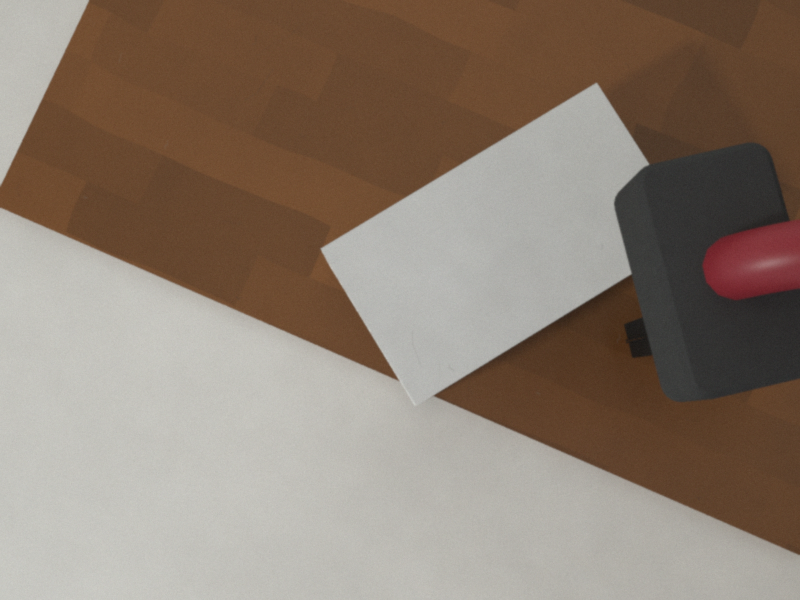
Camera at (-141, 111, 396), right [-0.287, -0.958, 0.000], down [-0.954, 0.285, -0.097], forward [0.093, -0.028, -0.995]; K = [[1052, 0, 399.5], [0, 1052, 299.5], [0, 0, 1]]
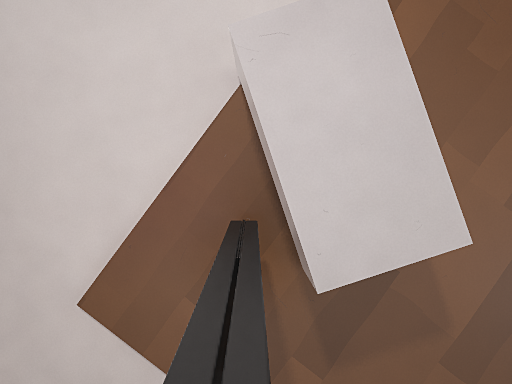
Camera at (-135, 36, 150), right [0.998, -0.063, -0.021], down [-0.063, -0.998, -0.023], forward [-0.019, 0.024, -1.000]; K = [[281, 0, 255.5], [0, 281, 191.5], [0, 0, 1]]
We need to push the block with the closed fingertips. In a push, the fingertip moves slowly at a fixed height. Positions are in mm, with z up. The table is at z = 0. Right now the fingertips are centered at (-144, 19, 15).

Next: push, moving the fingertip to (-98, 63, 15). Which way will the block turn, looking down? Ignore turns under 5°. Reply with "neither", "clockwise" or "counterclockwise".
neither
